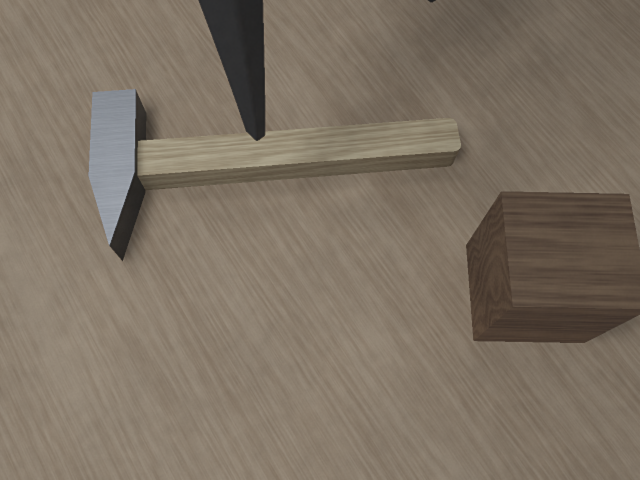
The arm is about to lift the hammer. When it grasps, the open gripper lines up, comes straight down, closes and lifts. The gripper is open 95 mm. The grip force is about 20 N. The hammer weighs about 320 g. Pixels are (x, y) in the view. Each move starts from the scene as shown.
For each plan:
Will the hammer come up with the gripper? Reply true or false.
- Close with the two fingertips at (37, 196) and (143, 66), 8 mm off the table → false
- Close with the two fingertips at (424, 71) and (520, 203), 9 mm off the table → false
